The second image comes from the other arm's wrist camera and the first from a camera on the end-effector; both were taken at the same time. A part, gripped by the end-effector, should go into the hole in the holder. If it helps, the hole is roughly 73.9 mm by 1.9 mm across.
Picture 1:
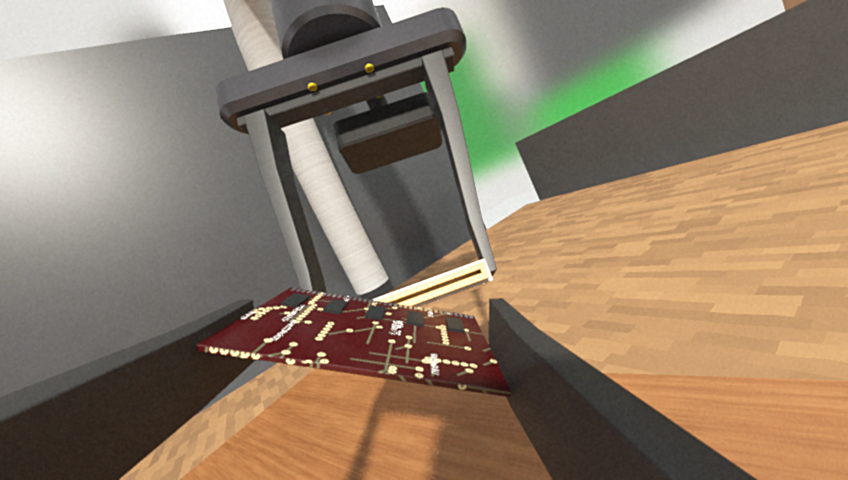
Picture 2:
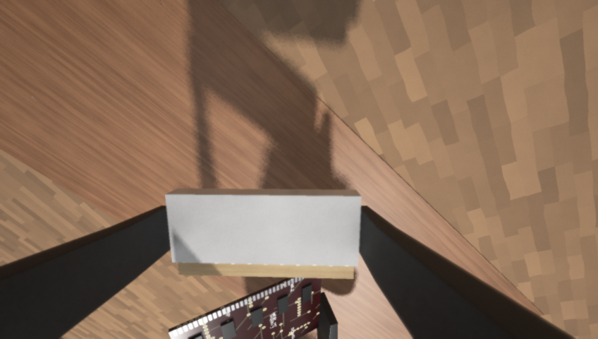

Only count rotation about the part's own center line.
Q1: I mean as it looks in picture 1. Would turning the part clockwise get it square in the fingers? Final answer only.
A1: No

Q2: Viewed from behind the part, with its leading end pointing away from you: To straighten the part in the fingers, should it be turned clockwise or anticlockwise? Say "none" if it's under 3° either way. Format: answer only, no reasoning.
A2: Anticlockwise

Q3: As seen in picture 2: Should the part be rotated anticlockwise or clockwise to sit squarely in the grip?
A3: Clockwise

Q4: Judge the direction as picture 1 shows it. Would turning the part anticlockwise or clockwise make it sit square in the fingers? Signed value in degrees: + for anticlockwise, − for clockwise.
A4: 9
